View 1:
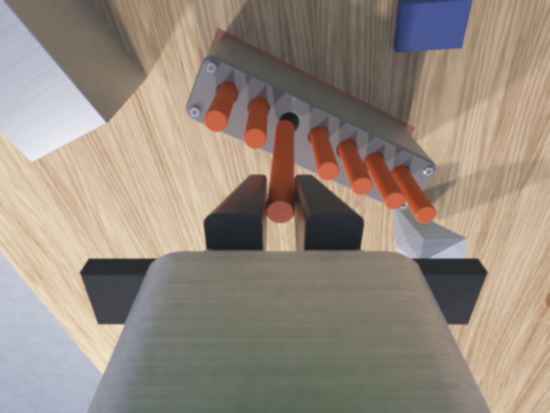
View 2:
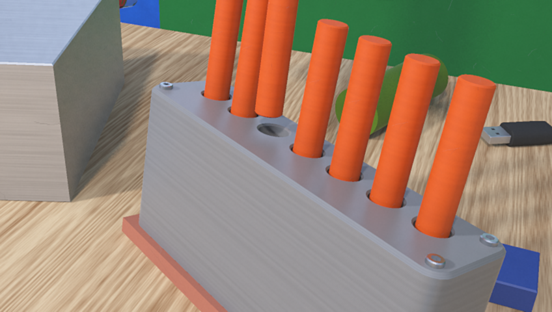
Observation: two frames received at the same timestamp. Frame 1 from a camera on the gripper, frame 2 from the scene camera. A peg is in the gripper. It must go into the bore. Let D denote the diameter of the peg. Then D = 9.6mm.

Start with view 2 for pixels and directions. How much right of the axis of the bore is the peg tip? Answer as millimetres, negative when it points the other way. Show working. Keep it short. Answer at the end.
Tip at (268, 113), bore at (274, 130)
Gap along the axis ≈ 5.7 mm
Pushed straight in, it lands at (265, 128)
Its miss has a component of 8.2 px left
Scale that way ≈ 2.9 px/mm
Offset = 8.2 / 2.9 = 2.8 mm
Answer: -2.8
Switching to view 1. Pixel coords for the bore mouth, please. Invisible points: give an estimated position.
(289, 122)
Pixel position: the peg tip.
(284, 128)
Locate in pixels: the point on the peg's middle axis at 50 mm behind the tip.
(282, 172)
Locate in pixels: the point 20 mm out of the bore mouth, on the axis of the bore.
(290, 136)
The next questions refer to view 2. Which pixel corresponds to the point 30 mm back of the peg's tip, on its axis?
(280, 26)
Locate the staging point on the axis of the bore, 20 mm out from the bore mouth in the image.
(284, 75)
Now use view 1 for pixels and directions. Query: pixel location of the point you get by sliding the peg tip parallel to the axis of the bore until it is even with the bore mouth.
(284, 125)
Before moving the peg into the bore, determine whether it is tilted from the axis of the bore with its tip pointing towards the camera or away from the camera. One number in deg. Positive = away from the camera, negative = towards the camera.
0
